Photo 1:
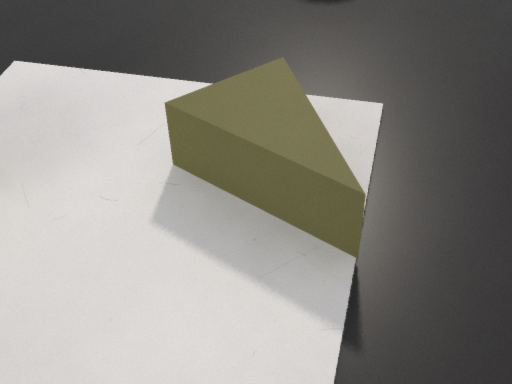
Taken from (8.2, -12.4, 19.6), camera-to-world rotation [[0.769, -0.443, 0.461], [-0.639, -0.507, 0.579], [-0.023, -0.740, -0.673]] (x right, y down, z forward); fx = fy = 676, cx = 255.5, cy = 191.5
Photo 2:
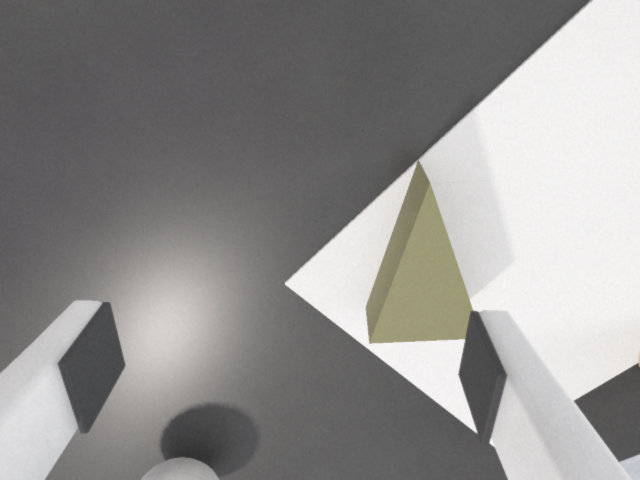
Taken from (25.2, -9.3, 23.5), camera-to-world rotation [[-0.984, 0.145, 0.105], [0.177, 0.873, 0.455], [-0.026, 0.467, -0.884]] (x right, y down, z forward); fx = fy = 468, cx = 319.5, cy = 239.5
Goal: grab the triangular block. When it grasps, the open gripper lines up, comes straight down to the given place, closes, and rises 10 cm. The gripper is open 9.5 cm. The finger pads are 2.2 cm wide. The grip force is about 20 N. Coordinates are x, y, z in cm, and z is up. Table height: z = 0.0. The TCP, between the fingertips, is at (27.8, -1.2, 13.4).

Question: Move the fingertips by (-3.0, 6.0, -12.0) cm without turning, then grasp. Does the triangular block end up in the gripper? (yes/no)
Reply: yes

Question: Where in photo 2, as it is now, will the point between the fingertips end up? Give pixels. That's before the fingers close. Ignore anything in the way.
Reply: (384, 274)

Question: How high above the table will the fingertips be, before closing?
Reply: 1.4 cm
